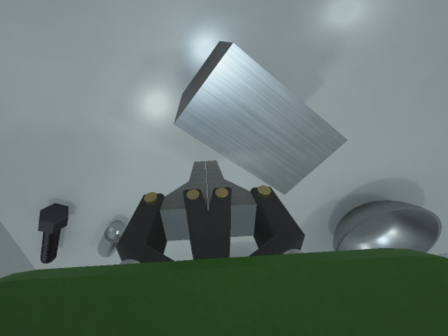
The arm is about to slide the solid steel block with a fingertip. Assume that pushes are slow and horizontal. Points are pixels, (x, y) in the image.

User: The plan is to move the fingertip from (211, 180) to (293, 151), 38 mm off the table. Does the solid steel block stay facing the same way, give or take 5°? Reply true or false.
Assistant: false
